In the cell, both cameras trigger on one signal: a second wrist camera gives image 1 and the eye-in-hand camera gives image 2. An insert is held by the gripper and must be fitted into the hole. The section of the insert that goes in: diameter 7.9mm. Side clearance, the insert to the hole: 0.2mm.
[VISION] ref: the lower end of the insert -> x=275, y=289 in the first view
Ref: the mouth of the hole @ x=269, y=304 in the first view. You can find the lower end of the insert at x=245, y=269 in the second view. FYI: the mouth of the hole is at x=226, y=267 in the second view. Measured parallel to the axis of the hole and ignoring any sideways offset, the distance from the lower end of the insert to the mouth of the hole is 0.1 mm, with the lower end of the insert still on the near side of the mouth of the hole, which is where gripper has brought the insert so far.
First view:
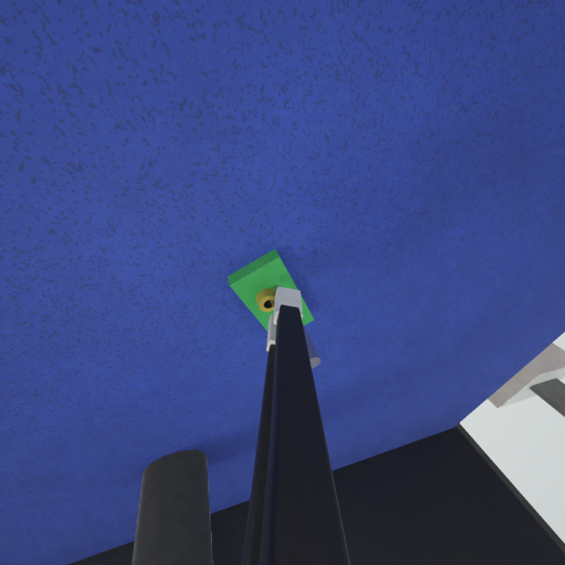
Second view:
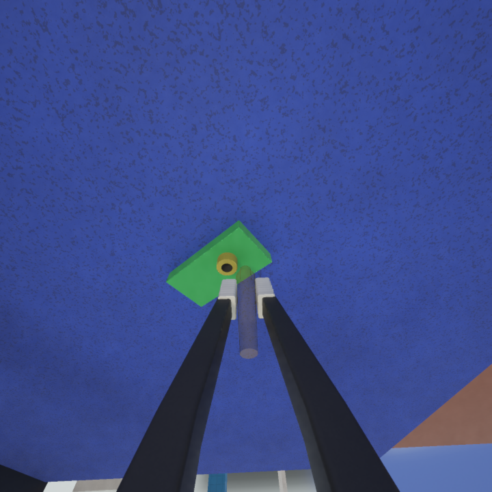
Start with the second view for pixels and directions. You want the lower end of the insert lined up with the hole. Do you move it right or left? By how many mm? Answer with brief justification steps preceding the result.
Tip at x=245, y=269, hole at x=226, y=267
Gap along the axis ≈ 0.1 mm
Pushed straight in, it lands at x=245, y=269
Its miss has a component of 18.4 px right
Scale that way ≈ 1.38 px/mm
Offset = 18.4 / 1.38 = 13.3 mm
=> 13.3 mm left
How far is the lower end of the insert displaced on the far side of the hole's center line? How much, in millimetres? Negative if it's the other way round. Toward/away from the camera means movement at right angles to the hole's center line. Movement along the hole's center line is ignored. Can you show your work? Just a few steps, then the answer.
The second view: tip at x=245, y=269, hole at x=226, y=267
The first view: tip at x=275, y=289, hole at x=269, y=304
Let g be the gap along the axis, d the offset away from the second view's camera, and s the offset to the right in the second view
s ≈ 13.3 mm
In the second view it looks 0.3 mm out along the axis: 0.63 g + 0.77 d - 0.05 s = 0.3
In the first view it looks 8.1 mm across the axis (right is positive): 0.85 d + 0.53 s = 8.1
Solving: g = 0.0 mm, d = 1.2 mm
=> 1.2
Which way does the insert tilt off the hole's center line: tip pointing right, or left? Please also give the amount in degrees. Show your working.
Tip at x=245, y=269
50 mm back along its center line: x=247, y=330
If it were straight, that would be at x=247, y=330
The difference has a component of 0.0 px left
At about 1.9 px/mm, that's 0.0 / 1.9 = 0.0 mm
Its back end leans asin(0.0 / 50) = 0° that way
=> 0°
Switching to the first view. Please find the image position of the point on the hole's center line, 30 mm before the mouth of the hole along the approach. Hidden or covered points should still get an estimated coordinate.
x=282, y=334
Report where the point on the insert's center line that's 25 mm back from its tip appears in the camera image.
x=287, y=313
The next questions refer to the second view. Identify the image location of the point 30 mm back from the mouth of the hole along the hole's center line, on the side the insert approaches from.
x=224, y=299
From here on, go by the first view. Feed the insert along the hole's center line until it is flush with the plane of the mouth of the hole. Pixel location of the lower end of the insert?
x=275, y=289
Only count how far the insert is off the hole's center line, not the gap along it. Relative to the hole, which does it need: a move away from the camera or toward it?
away
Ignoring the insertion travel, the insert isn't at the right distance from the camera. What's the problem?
It's too close to the camera.
